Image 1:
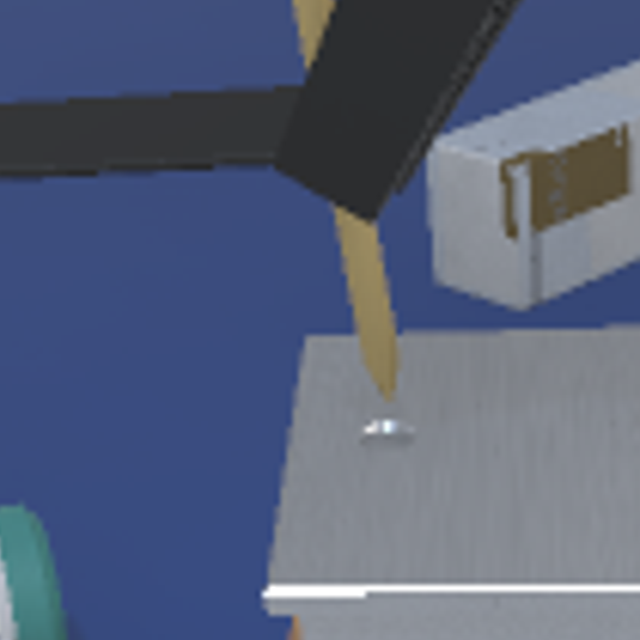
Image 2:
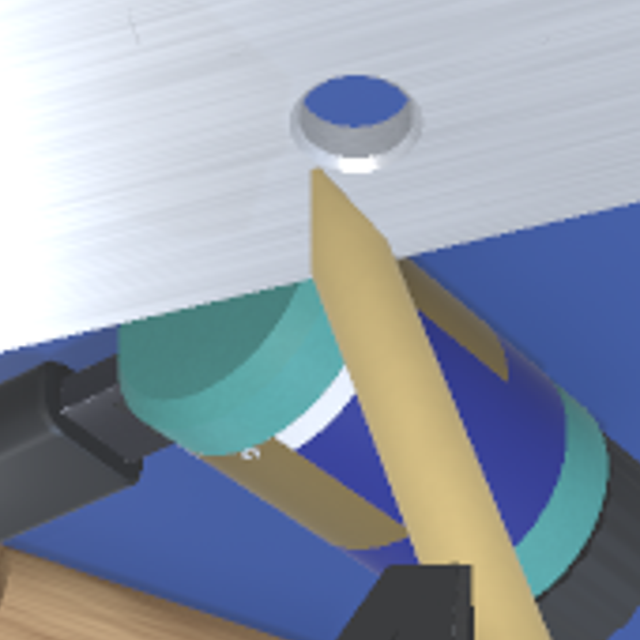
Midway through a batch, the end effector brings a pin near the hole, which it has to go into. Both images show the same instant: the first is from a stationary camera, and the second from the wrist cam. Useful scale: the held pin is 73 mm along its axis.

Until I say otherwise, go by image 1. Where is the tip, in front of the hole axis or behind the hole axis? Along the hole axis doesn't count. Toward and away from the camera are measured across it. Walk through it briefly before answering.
Image 1: tip at [389, 402], hole at [386, 436]
Image 2: tip at [316, 171], hole at [356, 124]
Let g be the gap along the axis, d the offset away from image 1's camera, and s the offset to the right in image 1
s ≈ 0.7 mm
In image 1 it looks 4.3 mm out along the axis: 0.91 g + 0.42 d = 4.3
In image 2 it looks -2.4 mm across the axis (right is positive): -0.93 d - 0.36 s = -2.4
Solving: g = 3.7 mm, d = 2.3 mm
=> Behind

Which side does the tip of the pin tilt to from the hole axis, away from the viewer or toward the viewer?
Away

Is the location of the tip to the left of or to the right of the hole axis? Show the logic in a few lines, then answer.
Tip at [389, 402], hole at [386, 436]
Gap along the axis ≈ 3.6 mm
Pushed straight in, it lands at [391, 428]
Its miss has a component of 5.8 px to the right
Scale that way ≈ 7.89 px/mm
Offset = 5.8 / 7.89 = 0.7 mm
=> Right

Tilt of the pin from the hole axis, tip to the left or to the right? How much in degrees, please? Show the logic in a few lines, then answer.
Tip at [389, 402]
50 mm back along its center line: [327, 75]
If it were straight, that would be at [361, 29]
The difference has a component of 36.9 px to the left
At about 8.29 px/mm, that's 36.9 / 8.29 = 4.5 mm
Its tail end leans asin(4.5 / 50) = 5° that way, so its tip points to the right
=> Right, 5°

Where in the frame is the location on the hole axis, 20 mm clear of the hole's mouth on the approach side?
[375, 290]

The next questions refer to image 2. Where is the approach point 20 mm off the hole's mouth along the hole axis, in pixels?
[365, 392]

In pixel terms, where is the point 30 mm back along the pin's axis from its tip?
[479, 588]

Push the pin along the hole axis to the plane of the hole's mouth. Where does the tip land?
[315, 127]
